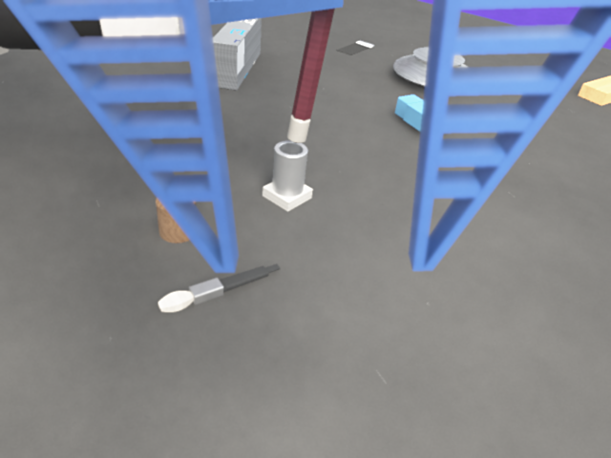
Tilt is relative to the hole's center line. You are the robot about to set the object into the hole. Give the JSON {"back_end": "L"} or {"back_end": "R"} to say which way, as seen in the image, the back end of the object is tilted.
{"back_end": "R"}
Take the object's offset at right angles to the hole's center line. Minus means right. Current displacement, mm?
-2.3 mm
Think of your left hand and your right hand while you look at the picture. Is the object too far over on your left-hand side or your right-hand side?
It's too far over on the right-hand side.
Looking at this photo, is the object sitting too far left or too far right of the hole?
It's sitting too far right.
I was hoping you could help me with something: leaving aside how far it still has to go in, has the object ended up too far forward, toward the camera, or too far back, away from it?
forward
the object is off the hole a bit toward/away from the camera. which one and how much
toward, 5.3 mm
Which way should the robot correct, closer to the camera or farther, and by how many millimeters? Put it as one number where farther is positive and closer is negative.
+5.3 mm
